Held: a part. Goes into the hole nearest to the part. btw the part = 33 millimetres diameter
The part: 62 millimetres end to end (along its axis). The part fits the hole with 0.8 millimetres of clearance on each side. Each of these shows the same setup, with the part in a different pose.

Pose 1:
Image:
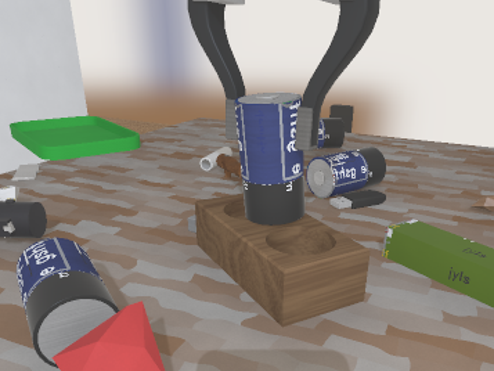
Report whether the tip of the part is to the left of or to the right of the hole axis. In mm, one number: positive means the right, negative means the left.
12.1
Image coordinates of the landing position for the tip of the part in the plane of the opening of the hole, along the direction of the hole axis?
[275, 215]

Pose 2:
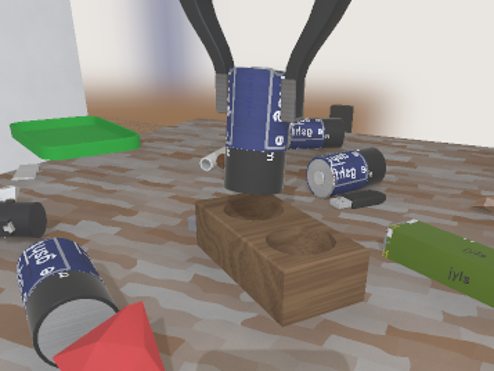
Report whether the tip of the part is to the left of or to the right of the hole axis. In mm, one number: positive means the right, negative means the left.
-0.3
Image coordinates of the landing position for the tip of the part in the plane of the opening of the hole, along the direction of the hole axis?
[253, 210]

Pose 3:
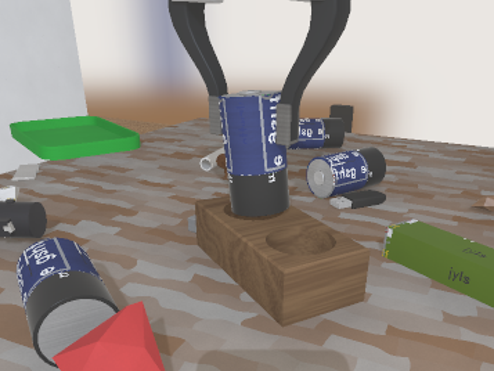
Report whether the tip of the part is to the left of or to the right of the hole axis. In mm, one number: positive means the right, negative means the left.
4.0
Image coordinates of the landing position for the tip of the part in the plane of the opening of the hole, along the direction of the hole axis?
[260, 210]

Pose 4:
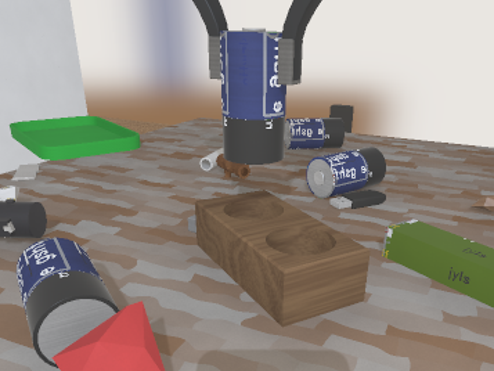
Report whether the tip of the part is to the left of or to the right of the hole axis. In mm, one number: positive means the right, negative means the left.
0.0
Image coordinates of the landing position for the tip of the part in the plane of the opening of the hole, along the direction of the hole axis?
[253, 209]

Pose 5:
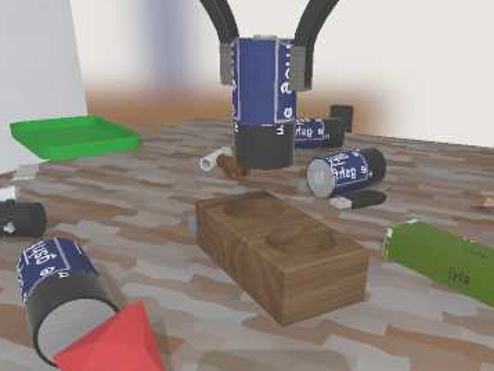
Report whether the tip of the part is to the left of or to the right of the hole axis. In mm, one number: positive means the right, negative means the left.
5.5
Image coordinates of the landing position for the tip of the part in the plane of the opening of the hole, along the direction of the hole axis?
[263, 208]

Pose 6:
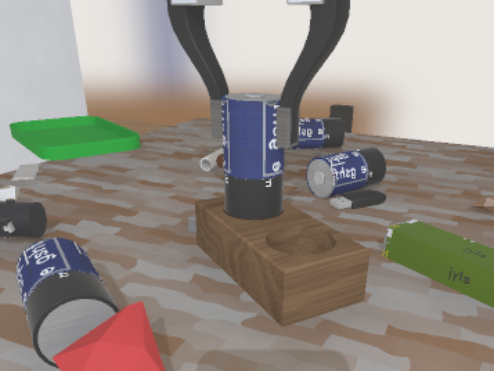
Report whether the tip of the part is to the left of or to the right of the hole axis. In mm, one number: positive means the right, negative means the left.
0.0
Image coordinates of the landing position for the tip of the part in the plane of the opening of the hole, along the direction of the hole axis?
[253, 209]

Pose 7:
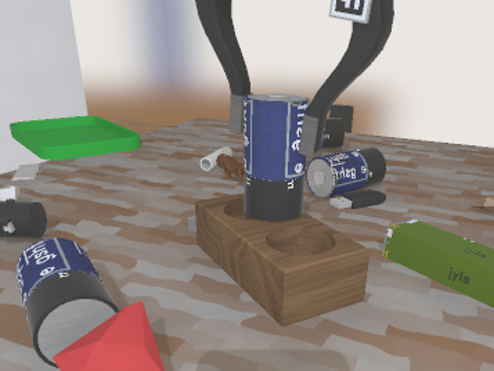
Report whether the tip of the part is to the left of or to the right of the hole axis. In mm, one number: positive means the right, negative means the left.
11.2
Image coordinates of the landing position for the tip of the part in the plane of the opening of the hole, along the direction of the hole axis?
[273, 212]

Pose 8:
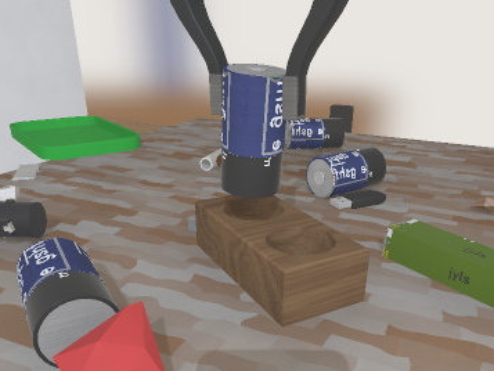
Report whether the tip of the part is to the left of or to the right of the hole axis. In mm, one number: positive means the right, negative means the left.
-2.0
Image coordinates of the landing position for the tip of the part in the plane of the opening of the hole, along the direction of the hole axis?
[250, 210]
